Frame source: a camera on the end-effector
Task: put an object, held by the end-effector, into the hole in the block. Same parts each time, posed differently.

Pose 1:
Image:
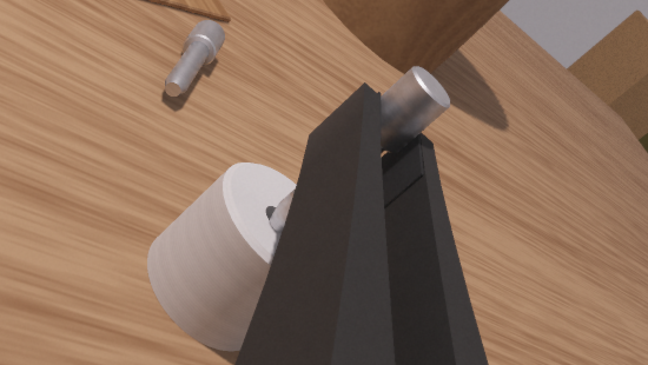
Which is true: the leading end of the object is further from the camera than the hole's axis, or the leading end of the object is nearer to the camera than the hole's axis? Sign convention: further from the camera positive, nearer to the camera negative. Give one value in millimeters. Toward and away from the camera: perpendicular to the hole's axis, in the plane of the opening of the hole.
-2.6
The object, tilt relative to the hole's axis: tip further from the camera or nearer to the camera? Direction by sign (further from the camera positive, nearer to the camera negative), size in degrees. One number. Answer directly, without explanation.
0
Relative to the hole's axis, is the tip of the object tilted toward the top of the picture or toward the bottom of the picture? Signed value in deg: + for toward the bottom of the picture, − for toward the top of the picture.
0
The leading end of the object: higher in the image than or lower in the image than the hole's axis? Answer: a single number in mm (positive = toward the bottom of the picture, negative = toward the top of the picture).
0.9
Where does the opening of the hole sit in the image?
[278, 218]
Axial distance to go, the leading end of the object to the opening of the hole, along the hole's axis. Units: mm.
0.4 mm

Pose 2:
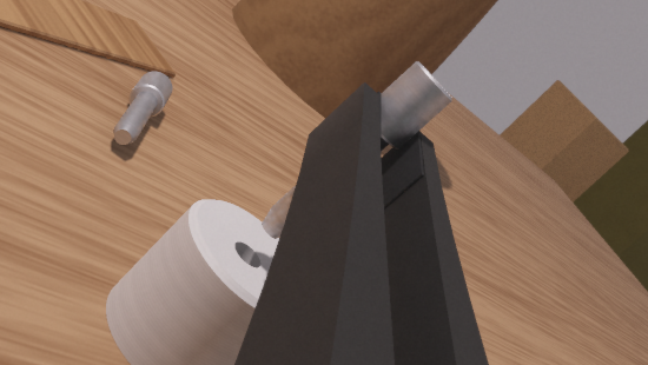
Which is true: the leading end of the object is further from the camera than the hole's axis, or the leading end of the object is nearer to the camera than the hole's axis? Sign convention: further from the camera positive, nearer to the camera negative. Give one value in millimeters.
1.6
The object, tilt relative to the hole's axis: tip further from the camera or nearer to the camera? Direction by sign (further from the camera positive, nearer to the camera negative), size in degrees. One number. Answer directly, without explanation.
-5
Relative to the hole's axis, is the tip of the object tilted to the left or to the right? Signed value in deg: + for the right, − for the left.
-3
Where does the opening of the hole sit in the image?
[247, 254]
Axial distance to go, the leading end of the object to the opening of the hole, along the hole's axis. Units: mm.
6.2 mm

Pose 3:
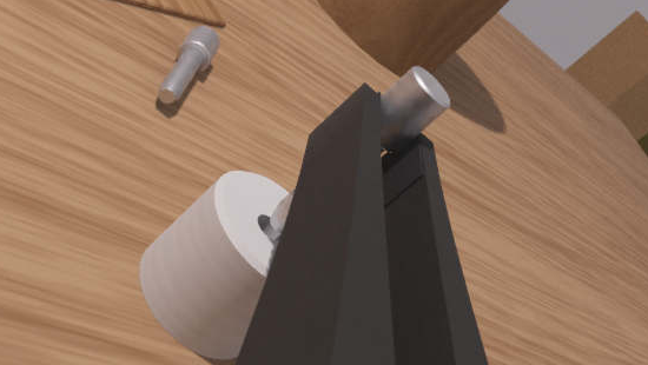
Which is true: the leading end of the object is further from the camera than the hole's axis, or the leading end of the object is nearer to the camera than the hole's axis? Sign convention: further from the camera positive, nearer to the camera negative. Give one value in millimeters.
-2.0
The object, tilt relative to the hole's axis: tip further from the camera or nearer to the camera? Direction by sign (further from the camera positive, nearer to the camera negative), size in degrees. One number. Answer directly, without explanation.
0
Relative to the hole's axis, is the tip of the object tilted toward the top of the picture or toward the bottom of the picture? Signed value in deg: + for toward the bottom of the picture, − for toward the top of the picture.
0
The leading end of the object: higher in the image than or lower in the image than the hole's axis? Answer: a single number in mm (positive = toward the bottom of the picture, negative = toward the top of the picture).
0.7
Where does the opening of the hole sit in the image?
[269, 227]
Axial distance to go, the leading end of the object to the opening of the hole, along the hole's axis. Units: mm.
2.9 mm

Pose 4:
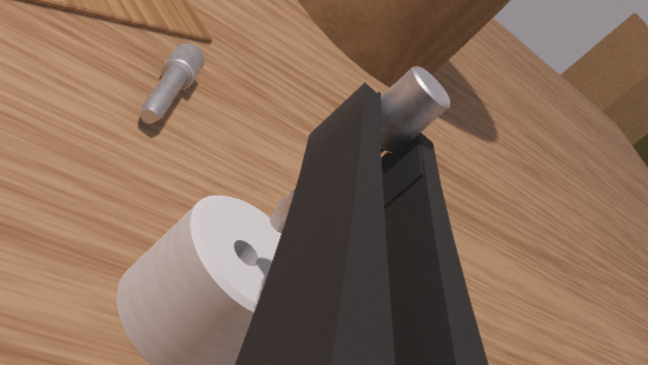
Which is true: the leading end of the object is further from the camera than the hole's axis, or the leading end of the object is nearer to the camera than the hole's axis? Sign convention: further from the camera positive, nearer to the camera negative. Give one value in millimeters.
0.0
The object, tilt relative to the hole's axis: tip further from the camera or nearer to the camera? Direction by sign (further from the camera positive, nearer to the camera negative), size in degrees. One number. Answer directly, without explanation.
0
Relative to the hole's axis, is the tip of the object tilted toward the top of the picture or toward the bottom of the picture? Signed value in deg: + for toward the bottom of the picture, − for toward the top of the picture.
0
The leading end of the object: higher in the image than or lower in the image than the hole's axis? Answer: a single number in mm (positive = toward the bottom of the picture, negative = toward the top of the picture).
0.0
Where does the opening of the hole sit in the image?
[246, 252]
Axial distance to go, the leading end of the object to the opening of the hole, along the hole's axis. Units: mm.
10.2 mm

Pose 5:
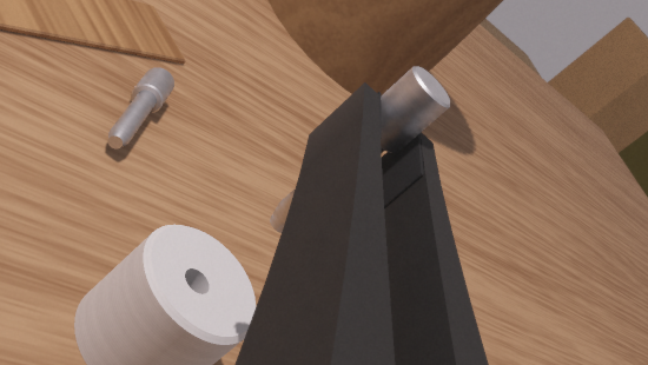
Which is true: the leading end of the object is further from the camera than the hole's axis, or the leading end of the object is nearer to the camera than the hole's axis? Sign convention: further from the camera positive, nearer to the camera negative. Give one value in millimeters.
-4.7
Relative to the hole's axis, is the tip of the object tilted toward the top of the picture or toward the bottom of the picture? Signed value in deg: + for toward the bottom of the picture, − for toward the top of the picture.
1
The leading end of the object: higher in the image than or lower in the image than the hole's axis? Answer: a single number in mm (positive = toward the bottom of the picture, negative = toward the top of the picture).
2.2
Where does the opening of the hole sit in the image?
[197, 281]
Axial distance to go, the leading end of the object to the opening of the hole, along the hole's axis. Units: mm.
27.8 mm
